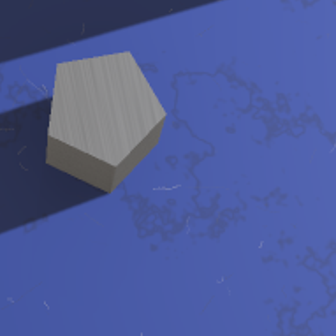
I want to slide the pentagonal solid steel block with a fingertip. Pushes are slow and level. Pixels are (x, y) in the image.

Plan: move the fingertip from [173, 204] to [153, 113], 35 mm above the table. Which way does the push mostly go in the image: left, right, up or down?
up

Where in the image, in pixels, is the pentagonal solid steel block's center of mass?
[100, 121]

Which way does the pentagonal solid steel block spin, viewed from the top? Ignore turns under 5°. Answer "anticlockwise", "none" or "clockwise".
anticlockwise
